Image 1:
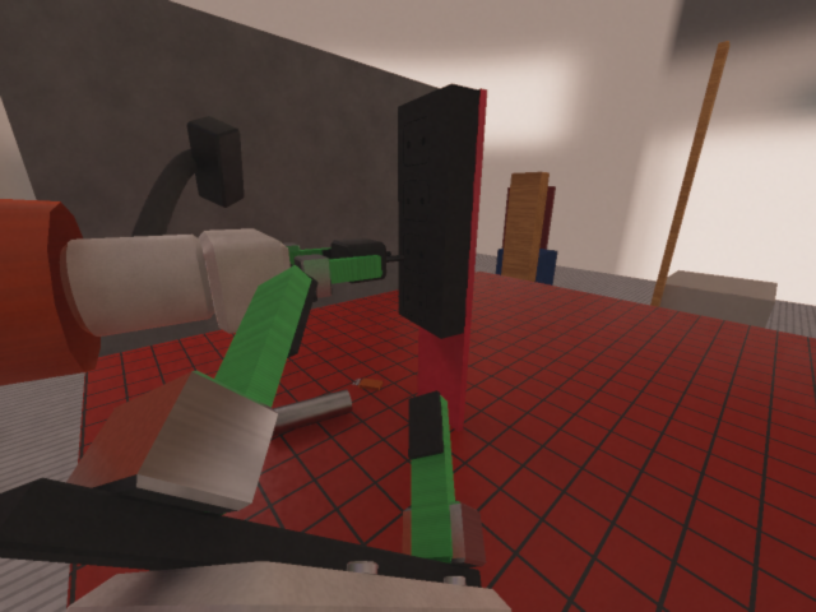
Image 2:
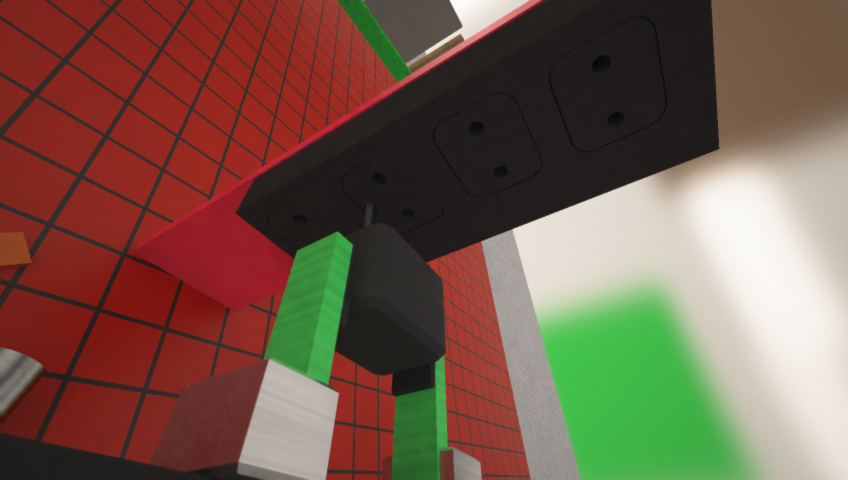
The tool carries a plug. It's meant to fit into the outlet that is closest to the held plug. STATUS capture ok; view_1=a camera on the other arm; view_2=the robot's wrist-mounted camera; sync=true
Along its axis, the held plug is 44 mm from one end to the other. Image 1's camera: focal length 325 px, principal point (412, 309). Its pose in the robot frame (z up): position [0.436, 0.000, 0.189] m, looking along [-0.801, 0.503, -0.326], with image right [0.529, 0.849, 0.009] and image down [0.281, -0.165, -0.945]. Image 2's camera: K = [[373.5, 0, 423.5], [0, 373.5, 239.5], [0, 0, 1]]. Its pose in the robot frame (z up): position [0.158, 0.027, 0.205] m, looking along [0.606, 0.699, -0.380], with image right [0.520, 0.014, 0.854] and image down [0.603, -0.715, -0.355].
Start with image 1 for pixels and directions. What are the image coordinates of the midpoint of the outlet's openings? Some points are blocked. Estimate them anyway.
(414, 253)

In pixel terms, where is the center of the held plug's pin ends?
(396, 255)

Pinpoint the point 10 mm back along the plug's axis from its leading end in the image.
(384, 256)

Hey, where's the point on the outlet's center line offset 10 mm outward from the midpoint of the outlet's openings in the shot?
(403, 254)

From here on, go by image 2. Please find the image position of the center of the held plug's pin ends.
(388, 225)

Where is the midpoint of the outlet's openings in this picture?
(394, 197)

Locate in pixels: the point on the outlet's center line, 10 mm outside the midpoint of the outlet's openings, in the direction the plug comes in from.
(392, 215)

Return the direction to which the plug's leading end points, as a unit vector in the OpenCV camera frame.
[0.00, -0.73, 0.68]

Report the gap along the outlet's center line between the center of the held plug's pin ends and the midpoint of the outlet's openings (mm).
15

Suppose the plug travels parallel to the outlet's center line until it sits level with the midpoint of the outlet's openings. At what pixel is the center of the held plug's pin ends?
(391, 196)

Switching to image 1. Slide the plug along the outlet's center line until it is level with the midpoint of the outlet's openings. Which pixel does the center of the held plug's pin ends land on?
(413, 254)

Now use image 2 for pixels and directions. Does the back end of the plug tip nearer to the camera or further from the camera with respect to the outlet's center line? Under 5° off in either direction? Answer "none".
none

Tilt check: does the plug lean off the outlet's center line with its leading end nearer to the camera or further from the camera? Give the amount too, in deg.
1° nearer

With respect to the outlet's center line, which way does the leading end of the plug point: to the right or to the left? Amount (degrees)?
1° left

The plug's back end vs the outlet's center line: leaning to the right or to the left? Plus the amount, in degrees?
1° right
